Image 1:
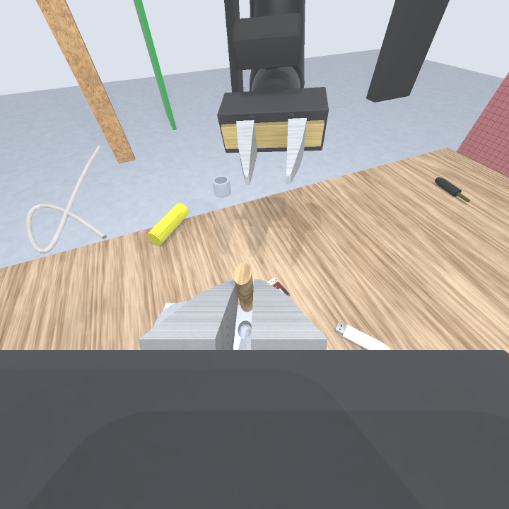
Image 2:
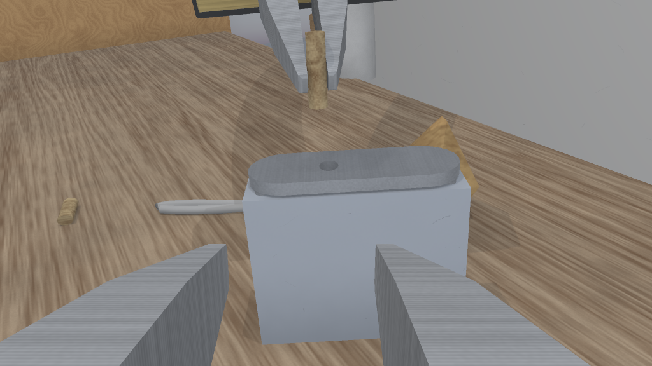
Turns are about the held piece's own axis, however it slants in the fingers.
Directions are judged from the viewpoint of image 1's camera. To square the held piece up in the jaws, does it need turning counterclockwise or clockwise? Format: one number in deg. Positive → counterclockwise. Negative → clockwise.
7
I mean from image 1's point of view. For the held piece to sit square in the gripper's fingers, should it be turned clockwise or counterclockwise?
Counterclockwise
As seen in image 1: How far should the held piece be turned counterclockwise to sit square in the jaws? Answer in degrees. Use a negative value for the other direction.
7
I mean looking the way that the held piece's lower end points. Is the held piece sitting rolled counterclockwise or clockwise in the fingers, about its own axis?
Clockwise
